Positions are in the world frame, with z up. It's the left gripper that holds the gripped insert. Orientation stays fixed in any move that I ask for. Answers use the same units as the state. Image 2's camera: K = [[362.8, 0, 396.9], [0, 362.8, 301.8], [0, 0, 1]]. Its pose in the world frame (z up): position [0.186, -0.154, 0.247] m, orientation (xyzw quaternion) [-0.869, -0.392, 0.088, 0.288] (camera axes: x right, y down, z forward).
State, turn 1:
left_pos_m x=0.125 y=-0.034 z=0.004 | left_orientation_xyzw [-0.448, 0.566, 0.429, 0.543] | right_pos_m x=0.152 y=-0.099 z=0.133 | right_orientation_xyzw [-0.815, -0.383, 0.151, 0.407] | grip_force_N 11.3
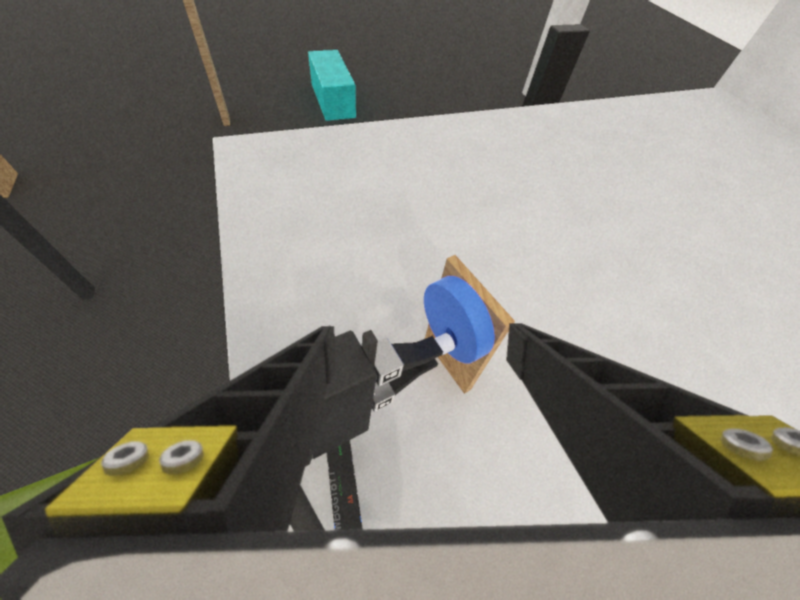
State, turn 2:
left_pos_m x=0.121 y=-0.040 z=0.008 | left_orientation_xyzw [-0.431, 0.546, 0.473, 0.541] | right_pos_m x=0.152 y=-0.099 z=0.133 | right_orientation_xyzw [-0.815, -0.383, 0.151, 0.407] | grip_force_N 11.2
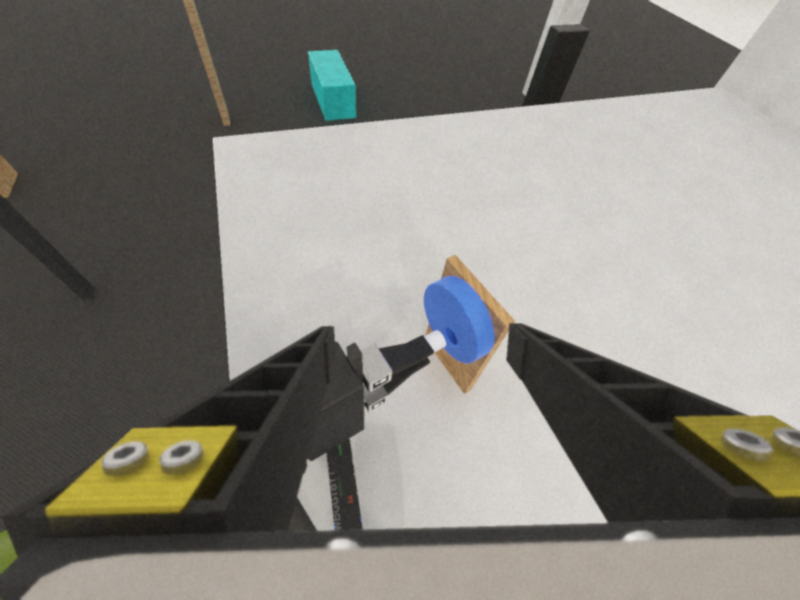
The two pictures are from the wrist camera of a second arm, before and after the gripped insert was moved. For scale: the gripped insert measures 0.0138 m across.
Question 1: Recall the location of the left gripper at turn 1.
x=0.125 y=-0.034 z=0.004
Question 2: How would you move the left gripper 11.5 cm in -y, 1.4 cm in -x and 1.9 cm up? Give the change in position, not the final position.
x=-0.014 y=-0.115 z=0.019
